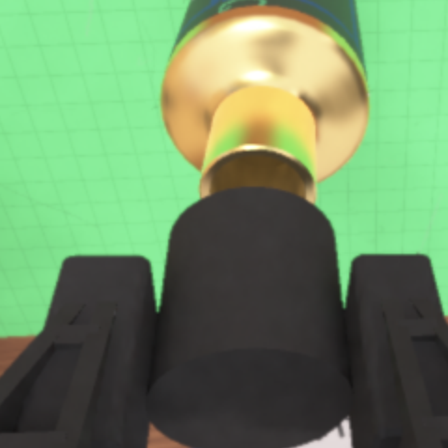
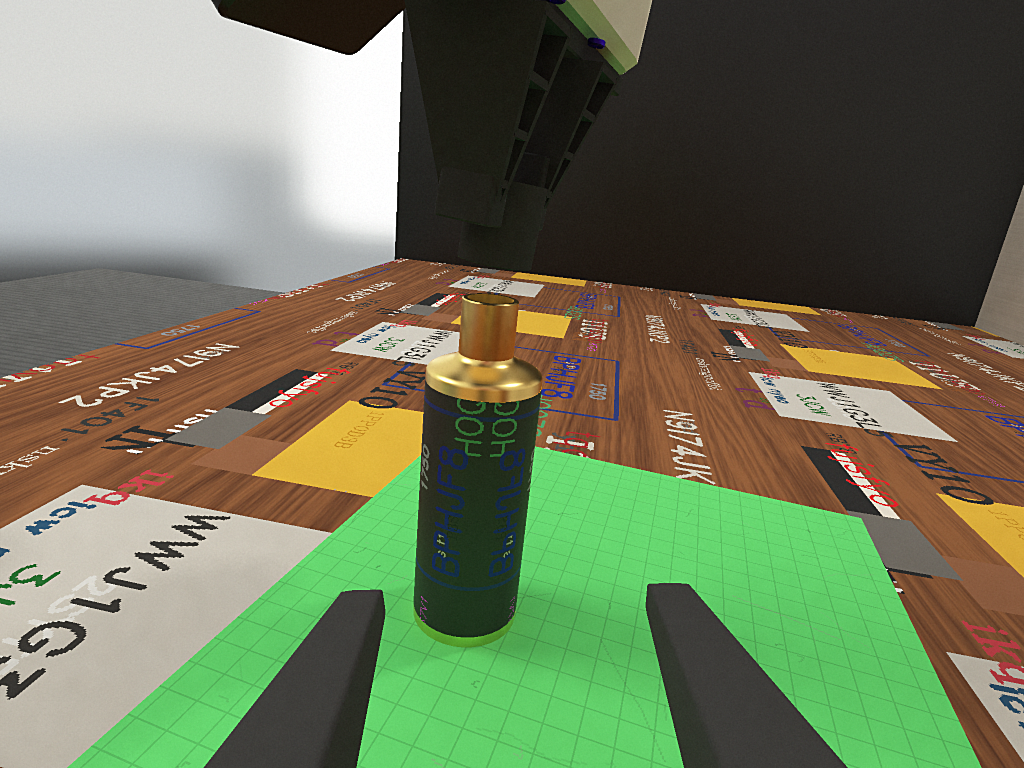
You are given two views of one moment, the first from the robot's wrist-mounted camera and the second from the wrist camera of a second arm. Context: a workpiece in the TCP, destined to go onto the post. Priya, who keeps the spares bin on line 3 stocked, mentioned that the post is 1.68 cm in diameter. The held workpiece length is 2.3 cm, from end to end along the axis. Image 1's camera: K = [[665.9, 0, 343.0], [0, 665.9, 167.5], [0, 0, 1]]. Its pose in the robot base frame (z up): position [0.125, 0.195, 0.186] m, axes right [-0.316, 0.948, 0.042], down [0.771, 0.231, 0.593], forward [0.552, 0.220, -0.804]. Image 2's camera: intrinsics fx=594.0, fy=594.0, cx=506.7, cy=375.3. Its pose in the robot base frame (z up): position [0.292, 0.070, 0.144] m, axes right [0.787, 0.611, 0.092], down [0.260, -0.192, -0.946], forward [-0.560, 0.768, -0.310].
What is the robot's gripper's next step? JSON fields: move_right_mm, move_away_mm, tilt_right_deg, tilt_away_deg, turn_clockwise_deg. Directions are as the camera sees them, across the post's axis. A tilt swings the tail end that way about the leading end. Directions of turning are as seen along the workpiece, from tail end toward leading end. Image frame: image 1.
{"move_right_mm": -0.1, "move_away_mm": -0.1, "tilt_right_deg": -4, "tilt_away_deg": -5, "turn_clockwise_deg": 0}
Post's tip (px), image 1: [257, 194]
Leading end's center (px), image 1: [253, 245]
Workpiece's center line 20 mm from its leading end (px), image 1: [251, 383]
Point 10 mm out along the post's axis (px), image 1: [253, 242]
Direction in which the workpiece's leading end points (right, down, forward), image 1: [-0.09, -0.66, 0.74]
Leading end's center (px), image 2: [494, 262]
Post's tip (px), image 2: [490, 298]
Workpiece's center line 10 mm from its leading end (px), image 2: [500, 227]
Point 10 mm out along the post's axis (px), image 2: [493, 264]
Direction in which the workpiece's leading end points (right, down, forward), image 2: [-0.19, 0.94, 0.29]
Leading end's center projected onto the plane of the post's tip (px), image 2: [491, 298]
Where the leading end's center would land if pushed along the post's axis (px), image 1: [258, 195]

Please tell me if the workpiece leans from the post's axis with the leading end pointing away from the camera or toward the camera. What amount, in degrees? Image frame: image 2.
Toward, 0.9°

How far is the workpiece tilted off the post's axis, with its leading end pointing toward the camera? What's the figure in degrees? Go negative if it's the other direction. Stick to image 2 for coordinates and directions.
0.9
